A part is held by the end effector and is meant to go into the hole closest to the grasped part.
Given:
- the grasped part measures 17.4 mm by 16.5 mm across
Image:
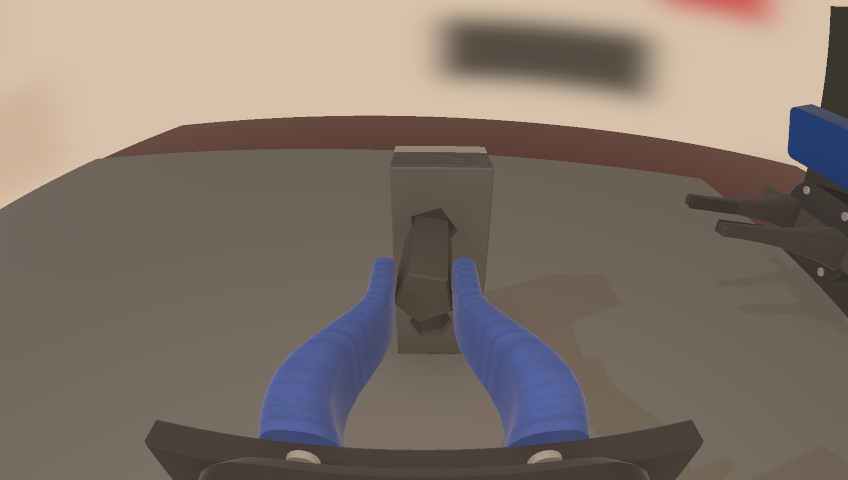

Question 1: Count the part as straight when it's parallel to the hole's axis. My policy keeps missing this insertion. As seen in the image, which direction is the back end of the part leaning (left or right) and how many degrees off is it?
Left, 2.4 degrees

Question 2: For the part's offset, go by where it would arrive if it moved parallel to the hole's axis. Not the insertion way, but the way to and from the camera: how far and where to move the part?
2 mm closer to the camera

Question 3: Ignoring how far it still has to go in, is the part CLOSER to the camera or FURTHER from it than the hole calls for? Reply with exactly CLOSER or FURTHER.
FURTHER

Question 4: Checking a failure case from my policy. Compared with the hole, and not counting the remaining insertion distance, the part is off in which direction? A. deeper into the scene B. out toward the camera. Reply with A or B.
A

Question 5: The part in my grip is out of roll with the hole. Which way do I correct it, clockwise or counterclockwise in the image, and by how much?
Counterclockwise, by 26.6°.

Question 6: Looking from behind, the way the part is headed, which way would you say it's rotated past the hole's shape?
Clockwise.

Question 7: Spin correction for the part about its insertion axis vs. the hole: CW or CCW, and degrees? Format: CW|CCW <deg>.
CCW 26.6

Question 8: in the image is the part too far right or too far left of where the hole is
too far left
